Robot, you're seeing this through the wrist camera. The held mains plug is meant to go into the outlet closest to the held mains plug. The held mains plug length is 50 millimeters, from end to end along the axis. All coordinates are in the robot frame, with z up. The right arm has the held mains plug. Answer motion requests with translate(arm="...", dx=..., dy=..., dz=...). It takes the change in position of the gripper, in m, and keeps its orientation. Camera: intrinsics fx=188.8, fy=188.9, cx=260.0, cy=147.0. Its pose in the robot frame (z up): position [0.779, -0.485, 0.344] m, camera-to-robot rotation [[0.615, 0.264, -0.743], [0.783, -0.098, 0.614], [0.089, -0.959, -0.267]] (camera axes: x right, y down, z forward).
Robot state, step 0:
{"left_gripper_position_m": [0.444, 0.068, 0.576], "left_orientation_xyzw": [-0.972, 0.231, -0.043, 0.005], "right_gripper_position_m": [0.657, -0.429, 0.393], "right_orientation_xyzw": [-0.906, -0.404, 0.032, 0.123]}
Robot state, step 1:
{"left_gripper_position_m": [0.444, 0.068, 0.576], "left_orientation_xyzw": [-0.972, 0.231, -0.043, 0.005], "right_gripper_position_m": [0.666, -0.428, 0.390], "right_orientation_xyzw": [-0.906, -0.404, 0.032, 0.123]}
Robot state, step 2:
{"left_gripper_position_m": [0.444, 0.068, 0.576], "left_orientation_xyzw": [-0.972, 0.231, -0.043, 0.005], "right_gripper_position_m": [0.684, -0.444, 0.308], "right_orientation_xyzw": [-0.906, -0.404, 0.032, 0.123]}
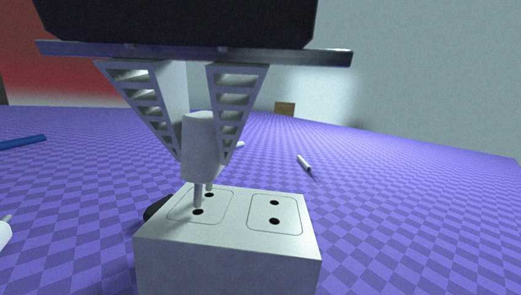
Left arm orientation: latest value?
[-0.972, 0.231, -0.043, 0.005]
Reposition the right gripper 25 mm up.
translate(arm="right", dx=0.000, dy=0.000, dz=0.025)
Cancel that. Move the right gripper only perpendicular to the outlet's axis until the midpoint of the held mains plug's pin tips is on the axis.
translate(arm="right", dx=-0.001, dy=0.001, dz=0.000)
